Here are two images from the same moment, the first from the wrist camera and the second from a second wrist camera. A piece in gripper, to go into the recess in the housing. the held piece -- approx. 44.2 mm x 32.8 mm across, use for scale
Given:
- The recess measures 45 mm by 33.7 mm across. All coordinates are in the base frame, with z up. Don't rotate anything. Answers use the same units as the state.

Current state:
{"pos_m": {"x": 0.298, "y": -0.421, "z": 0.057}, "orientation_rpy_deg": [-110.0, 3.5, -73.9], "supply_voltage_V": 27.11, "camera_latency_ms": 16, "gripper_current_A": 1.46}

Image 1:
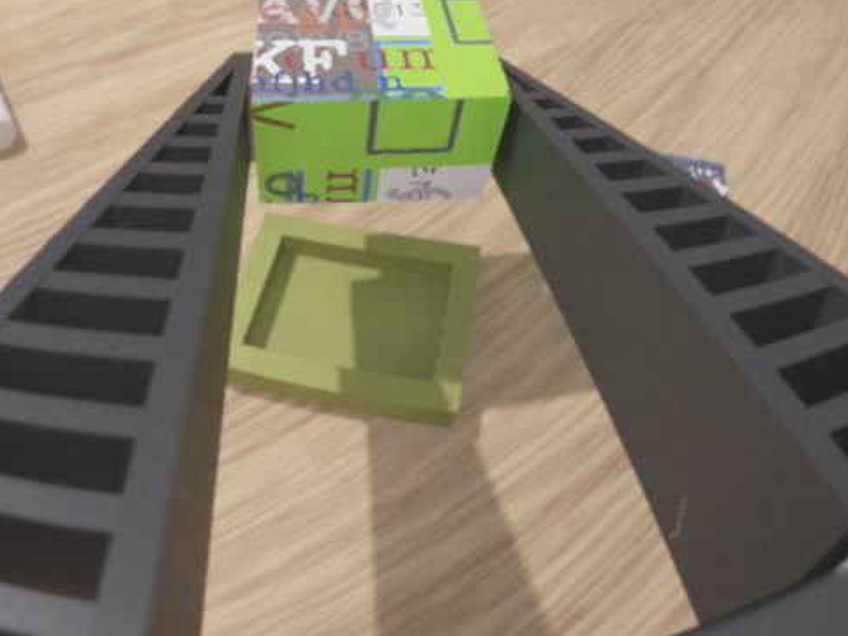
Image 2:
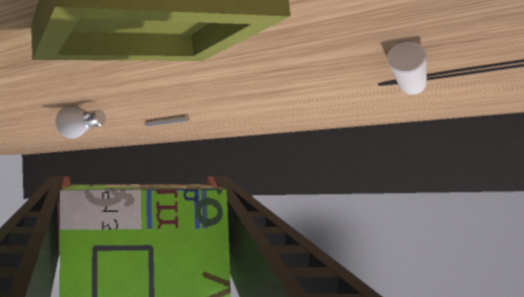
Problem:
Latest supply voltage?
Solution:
27.11 V
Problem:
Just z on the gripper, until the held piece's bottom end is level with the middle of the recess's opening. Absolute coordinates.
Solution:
{"x": 0.298, "y": -0.421, "z": 0.017}
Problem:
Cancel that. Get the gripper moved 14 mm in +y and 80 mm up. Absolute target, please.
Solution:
{"x": 0.298, "y": -0.407, "z": 0.137}
